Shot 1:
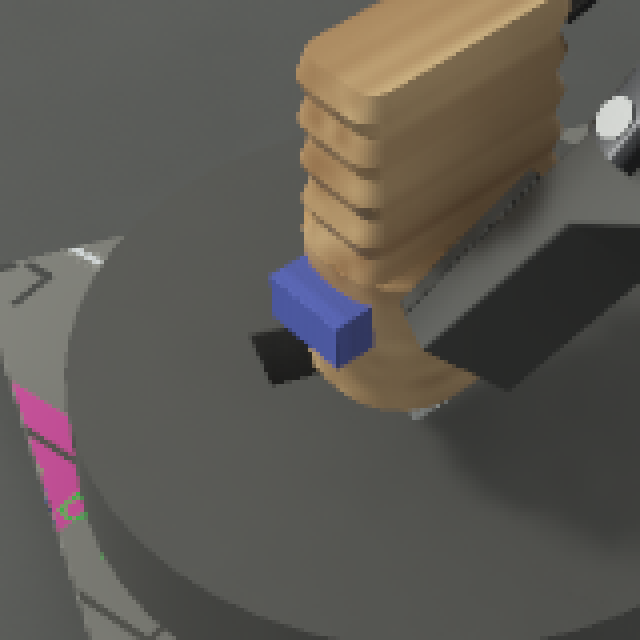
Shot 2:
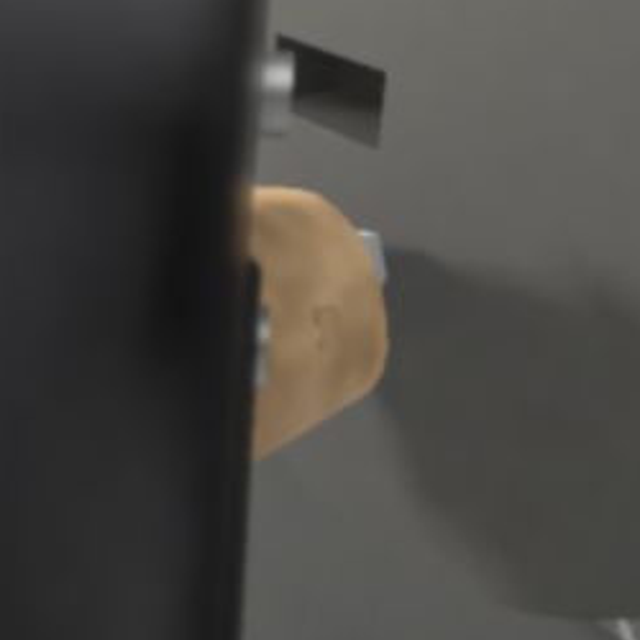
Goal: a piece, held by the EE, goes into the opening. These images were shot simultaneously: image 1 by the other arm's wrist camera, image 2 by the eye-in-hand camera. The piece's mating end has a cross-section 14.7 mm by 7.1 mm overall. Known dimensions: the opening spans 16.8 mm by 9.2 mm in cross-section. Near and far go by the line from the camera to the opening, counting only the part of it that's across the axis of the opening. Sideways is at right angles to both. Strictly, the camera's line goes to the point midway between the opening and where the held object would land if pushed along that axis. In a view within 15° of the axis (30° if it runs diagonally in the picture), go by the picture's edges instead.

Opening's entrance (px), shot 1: (323, 343)
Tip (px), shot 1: (432, 390)
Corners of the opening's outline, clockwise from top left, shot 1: (250, 335), (373, 304), (397, 351), (272, 384)
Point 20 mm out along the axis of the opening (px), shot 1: (320, 227)
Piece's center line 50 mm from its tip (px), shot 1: (434, 69)
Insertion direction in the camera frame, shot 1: [0.03, 0.74, 0.68]
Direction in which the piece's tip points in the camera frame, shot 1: [0.05, 0.72, 0.69]
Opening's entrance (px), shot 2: (324, 90)
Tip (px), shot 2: (349, 251)
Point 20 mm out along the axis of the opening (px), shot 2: (189, 126)
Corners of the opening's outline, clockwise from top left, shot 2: (276, 34), (385, 73), (376, 152), (270, 106)
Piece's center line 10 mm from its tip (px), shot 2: (283, 281)
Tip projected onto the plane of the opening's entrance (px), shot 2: (369, 242)
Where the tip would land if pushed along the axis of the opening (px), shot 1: (432, 409)
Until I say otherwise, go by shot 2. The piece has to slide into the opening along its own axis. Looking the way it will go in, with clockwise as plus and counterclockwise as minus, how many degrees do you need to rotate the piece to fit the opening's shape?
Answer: +21°
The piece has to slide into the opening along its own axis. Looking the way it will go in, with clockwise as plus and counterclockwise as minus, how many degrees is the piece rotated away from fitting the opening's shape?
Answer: -21°
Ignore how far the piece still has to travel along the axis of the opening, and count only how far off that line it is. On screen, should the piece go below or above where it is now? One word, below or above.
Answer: above
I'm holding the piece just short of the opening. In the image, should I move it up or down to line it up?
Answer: up
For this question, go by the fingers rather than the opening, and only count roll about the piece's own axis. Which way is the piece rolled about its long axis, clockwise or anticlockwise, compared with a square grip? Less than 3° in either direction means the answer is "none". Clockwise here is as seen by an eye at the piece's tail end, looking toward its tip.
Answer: Anticlockwise
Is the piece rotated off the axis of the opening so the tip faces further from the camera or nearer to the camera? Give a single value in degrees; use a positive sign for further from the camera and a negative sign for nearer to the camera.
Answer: -1
